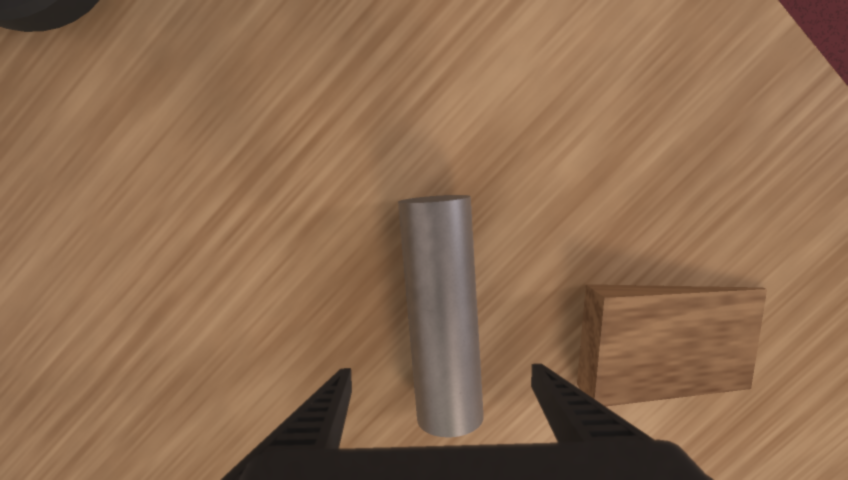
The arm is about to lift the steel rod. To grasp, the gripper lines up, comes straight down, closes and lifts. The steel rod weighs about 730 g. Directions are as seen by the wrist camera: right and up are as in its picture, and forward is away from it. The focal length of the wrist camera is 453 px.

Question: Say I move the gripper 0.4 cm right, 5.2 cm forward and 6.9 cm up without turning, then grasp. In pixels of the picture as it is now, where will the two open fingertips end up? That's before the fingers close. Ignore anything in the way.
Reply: (377, 203) and (514, 201)

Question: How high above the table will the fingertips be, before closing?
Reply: 0.6 cm

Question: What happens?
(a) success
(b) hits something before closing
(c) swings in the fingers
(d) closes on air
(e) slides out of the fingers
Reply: c
